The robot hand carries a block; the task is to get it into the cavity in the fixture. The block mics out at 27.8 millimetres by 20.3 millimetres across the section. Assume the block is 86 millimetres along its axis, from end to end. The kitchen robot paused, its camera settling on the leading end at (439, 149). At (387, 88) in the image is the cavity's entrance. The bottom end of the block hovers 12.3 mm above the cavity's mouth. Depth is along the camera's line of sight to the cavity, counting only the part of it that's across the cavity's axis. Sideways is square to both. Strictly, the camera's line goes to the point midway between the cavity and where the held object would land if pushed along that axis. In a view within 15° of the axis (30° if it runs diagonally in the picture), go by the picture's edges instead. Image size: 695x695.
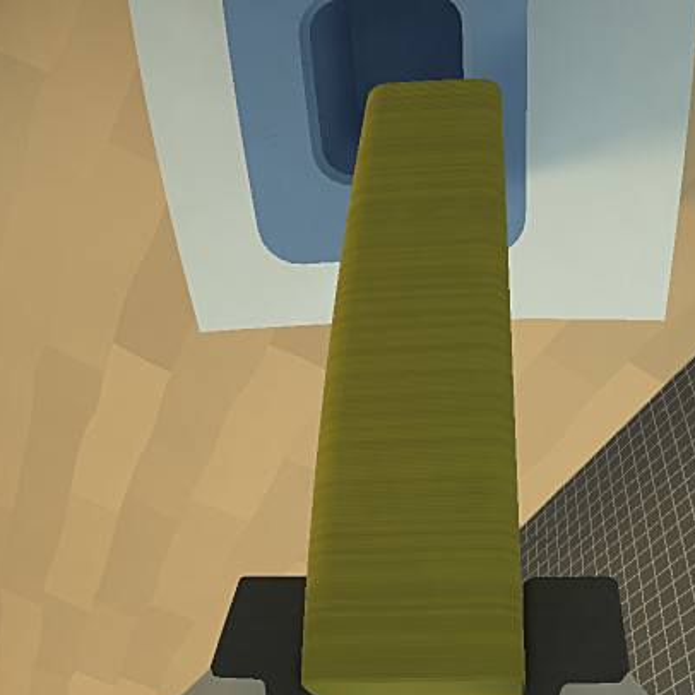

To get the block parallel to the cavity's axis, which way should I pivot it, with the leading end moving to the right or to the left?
Right
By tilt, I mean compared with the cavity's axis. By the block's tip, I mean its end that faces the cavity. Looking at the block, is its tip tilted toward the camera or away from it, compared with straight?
toward
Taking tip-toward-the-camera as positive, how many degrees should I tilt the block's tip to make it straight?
-18 degrees
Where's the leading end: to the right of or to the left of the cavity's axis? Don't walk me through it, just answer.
Right
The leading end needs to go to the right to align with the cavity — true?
No
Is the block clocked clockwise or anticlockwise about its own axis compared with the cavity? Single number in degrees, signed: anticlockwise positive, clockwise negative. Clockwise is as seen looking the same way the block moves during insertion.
0
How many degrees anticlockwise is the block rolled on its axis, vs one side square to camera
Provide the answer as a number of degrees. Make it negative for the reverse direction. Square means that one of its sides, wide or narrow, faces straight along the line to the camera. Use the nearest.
6
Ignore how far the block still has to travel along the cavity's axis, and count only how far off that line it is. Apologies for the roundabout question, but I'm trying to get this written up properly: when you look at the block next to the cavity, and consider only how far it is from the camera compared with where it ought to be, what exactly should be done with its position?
Move it closer to the camera
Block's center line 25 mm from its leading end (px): (433, 257)
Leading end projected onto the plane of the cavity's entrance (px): (444, 129)
